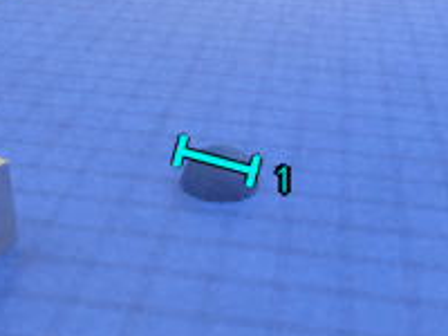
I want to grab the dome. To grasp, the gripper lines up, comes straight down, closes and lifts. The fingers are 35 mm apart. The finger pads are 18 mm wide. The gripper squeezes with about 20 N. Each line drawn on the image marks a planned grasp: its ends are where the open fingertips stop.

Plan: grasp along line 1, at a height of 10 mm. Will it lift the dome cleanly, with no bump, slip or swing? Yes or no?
No
